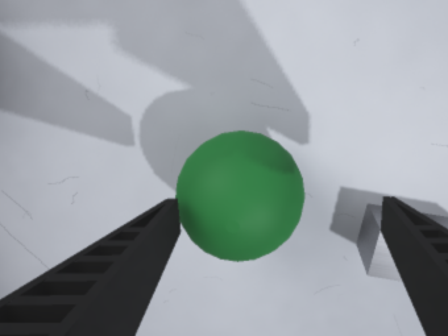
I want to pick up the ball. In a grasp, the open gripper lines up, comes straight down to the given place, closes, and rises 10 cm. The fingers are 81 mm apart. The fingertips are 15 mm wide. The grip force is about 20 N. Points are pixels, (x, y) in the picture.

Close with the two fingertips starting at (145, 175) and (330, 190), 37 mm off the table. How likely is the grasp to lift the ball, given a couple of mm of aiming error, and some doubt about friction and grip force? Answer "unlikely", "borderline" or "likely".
borderline
